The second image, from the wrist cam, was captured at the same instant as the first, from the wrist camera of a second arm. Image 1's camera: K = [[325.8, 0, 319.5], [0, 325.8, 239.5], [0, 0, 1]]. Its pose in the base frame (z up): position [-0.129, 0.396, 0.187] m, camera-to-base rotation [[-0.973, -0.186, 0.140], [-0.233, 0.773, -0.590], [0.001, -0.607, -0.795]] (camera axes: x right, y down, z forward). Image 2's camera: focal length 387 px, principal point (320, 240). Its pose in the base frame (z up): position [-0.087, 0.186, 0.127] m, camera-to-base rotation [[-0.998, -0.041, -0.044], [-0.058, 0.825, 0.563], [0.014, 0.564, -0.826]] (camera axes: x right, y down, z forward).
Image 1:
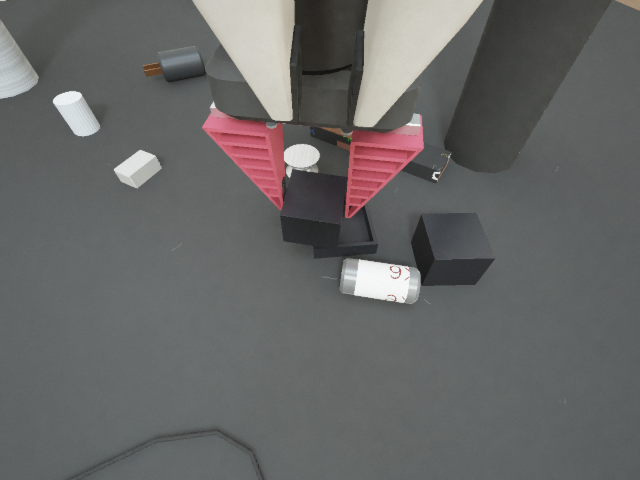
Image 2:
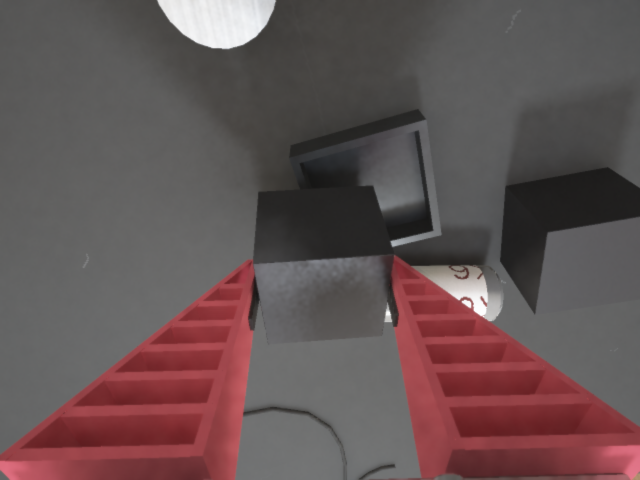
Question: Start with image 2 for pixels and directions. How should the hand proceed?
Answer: Tilt the held block's back end 2.3° left and 7.9° toward the camera, pivoting on its leading end. Turn it 14.7° counterclockwise, as seen from its back end. Shift the held block 19 mm right and 7 mm toward the camera. Then guide it straight in.
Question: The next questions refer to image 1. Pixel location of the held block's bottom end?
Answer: (314, 223)
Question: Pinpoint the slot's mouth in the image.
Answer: (341, 222)
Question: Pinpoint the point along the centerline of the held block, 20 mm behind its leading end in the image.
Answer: (314, 205)
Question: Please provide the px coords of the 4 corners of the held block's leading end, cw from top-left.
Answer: (293, 198), (343, 205), (336, 249), (283, 241)
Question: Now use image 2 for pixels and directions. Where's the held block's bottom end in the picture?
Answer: (317, 231)
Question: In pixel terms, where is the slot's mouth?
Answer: (370, 199)
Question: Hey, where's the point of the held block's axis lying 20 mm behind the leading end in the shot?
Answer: (321, 275)
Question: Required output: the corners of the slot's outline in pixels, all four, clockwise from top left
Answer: (299, 163), (418, 130), (433, 231), (330, 255)
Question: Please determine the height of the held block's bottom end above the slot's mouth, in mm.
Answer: 6
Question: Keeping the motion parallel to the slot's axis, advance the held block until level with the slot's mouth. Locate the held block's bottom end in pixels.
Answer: (317, 222)
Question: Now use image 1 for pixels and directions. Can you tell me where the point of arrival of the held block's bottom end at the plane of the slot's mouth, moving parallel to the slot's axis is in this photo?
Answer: (314, 228)
